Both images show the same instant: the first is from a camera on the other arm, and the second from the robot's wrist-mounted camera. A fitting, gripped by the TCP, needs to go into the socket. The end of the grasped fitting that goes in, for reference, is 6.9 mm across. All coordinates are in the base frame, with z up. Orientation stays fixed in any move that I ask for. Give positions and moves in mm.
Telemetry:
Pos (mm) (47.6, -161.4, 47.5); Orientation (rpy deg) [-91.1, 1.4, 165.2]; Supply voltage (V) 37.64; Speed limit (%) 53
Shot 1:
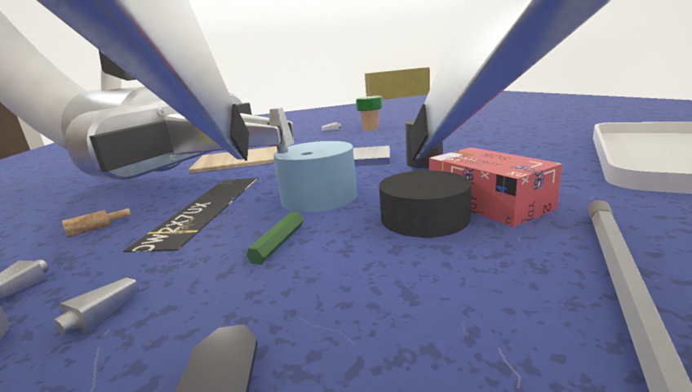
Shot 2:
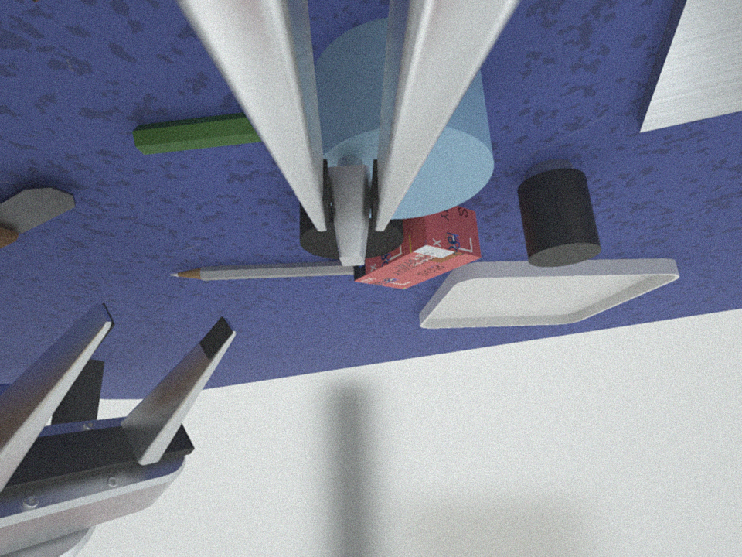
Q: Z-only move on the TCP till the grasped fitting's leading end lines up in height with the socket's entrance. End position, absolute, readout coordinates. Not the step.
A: (47.6, -161.4, 46.0)
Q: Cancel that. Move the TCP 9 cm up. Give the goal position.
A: (47.6, -161.4, 137.5)
